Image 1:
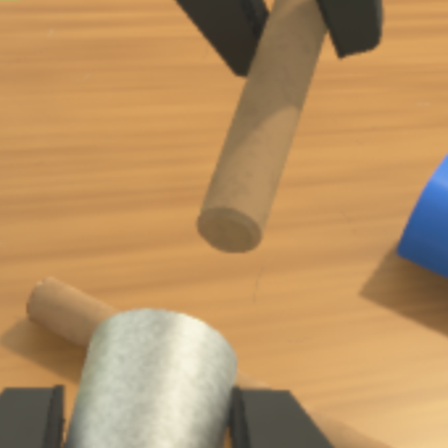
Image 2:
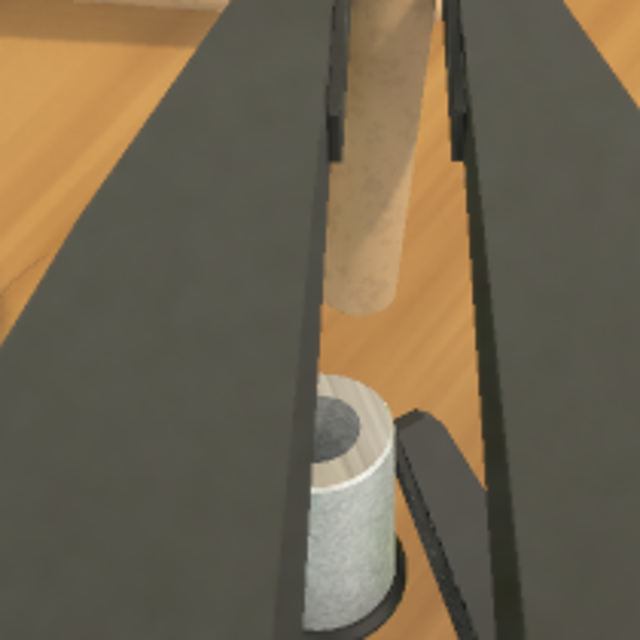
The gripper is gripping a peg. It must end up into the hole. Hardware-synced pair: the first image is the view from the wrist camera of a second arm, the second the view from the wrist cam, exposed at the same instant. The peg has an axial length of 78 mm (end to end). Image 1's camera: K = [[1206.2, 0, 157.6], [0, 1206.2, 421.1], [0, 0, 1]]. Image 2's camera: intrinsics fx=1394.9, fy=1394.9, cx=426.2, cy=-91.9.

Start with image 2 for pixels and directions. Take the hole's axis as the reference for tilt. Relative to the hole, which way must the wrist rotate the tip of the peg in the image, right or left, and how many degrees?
Right, 6 degrees

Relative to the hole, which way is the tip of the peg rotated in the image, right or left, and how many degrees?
Left, 6 degrees

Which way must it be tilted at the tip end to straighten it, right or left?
right

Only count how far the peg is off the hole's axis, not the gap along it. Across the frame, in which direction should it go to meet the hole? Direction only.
left

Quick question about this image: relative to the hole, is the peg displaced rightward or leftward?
It's displaced rightward.

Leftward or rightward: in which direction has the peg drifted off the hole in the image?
Rightward
